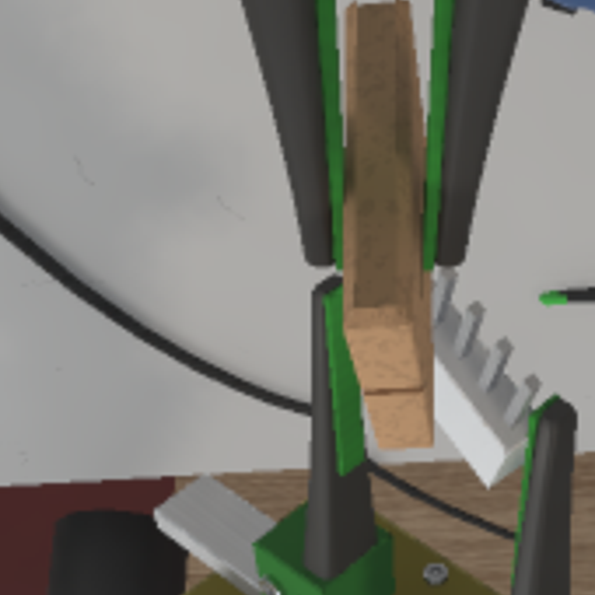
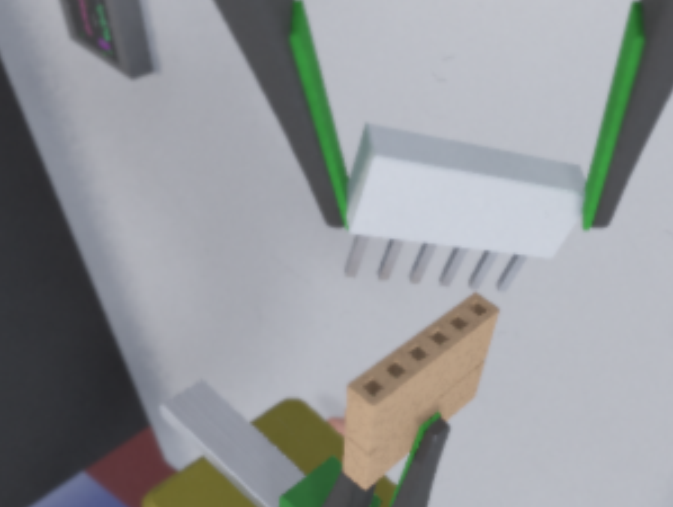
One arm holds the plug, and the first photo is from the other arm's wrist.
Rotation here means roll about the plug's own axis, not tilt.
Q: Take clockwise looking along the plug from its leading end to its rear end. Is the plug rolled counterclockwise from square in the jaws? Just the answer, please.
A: No
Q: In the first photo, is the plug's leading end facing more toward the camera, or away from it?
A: Toward
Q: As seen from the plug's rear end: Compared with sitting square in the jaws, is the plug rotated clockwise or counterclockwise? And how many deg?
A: 13° counterclockwise
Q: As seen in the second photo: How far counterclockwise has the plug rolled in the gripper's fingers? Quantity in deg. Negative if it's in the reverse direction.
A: 13
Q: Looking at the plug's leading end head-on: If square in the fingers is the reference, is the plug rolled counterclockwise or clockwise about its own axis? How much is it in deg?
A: 13° clockwise
